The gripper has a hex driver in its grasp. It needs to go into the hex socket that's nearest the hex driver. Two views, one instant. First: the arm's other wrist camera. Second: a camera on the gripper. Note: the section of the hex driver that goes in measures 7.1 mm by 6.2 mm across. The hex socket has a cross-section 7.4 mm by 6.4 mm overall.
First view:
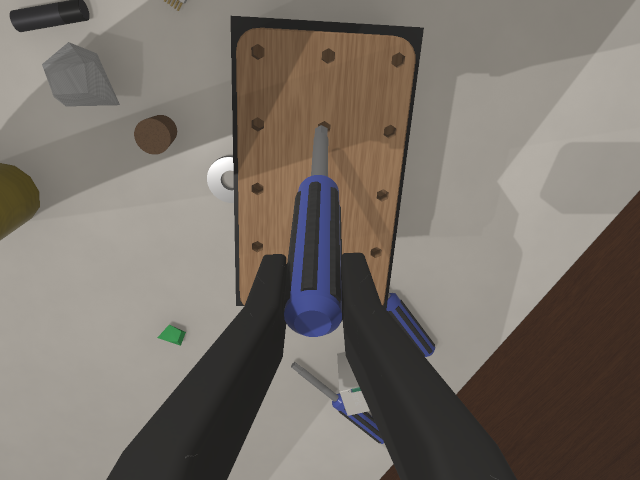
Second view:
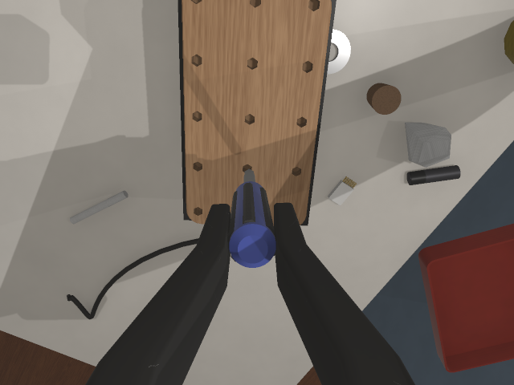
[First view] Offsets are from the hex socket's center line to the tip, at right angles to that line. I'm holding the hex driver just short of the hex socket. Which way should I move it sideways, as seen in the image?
Right.

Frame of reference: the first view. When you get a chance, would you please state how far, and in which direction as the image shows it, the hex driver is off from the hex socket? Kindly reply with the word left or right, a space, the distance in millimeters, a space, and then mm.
left 1 mm

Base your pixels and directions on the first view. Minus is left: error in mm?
-1 mm

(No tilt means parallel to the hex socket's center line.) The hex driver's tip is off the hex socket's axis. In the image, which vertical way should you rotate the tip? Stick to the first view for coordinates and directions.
Down
